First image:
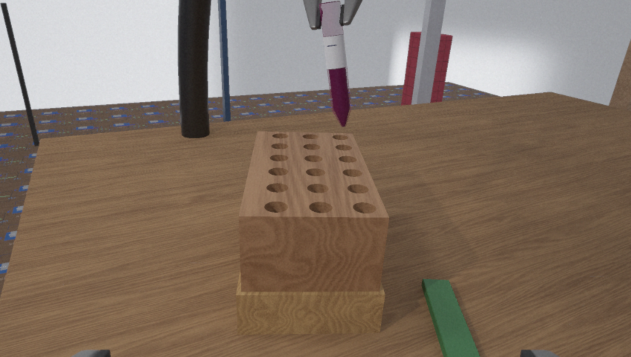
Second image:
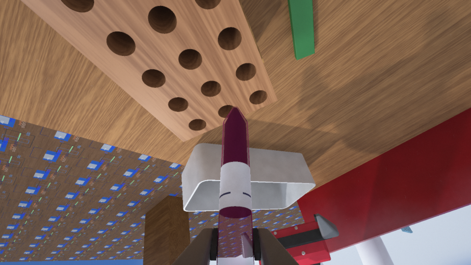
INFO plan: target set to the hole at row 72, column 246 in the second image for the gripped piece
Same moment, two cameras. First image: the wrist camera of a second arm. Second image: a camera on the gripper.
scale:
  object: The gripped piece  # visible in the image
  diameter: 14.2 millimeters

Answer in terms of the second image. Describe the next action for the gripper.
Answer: Swing the gripped piece's tail end 10° to the right and 3° further from the camera, pivoting on its tip. Shift the gripped piece 14 mm to the right and 12 mm further from the camera. Then slide it straight in.
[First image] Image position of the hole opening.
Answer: [357, 188]
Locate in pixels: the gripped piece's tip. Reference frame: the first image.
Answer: [343, 126]
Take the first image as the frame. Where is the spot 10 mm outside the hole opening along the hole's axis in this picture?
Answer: [359, 176]
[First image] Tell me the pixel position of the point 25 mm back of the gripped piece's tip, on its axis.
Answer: [339, 92]
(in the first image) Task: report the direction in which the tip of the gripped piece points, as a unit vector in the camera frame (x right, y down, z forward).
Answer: [0.13, 0.93, 0.34]
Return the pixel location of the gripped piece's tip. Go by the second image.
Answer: [235, 108]
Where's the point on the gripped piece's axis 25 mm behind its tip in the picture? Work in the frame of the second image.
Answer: [235, 141]
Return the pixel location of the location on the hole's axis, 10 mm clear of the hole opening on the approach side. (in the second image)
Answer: [249, 80]
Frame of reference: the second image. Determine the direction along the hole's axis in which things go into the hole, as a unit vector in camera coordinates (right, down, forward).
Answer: [-0.19, -0.77, 0.61]
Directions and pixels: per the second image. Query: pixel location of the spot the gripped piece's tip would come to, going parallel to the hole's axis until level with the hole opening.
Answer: [223, 65]
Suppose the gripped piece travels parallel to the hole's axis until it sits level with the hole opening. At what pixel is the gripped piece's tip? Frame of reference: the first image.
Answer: [339, 180]
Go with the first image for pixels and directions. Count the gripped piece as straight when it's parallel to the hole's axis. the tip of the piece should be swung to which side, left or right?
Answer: left
